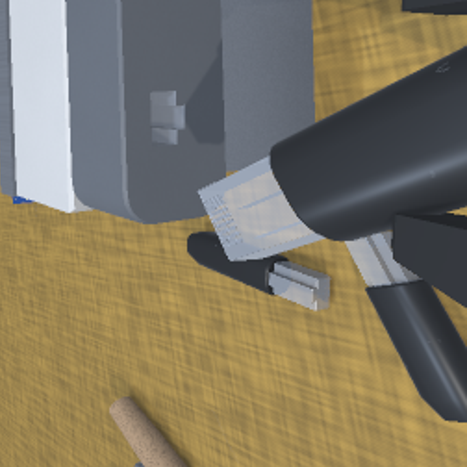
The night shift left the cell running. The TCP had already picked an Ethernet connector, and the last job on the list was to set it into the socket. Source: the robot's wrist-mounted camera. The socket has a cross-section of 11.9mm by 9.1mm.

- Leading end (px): (227, 224)
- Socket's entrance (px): (163, 118)
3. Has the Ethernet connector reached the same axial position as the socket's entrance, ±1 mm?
No
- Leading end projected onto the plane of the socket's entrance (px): (110, 194)
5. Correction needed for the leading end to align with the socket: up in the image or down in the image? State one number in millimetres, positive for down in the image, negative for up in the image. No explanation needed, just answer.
-18
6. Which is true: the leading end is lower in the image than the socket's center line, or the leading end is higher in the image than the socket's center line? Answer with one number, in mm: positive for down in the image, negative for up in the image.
18
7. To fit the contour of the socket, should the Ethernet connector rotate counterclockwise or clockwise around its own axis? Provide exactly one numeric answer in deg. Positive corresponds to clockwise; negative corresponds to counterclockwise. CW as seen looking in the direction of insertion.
-5
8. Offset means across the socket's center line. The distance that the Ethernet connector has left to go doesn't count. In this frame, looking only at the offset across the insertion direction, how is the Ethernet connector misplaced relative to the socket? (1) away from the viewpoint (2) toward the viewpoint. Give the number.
2
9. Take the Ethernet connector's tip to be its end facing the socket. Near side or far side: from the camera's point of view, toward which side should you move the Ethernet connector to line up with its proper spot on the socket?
Far side
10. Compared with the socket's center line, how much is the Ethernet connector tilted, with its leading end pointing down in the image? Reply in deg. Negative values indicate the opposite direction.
32
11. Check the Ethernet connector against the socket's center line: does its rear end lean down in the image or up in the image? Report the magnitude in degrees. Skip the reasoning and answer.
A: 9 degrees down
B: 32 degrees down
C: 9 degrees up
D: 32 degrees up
D
